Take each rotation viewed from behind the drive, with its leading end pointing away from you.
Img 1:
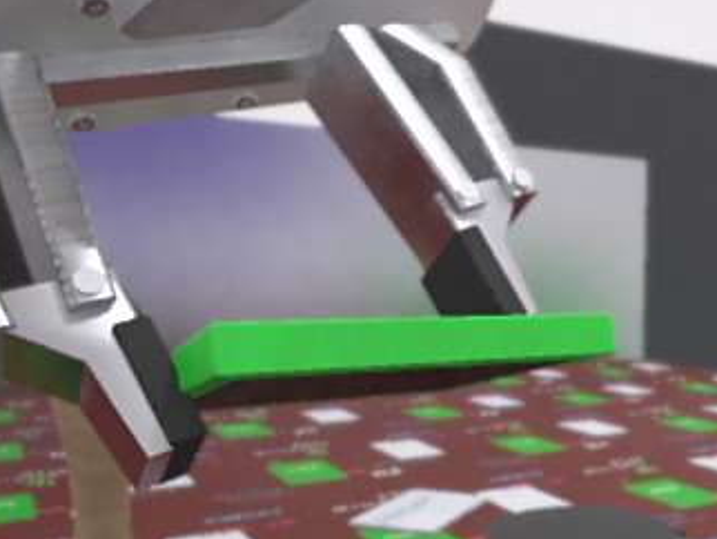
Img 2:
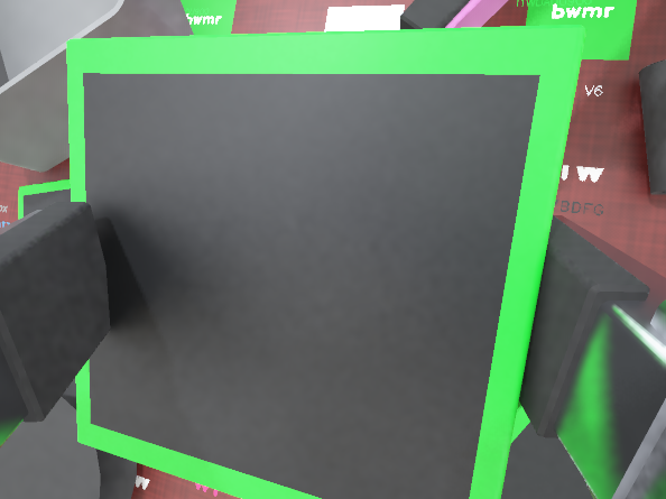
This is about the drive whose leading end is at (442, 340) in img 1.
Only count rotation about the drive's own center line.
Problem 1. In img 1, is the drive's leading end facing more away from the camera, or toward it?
toward
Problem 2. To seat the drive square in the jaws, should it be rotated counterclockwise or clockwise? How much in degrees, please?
clockwise, 15.9 deg
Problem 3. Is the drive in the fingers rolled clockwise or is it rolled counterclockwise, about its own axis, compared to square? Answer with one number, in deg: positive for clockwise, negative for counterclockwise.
-15.9
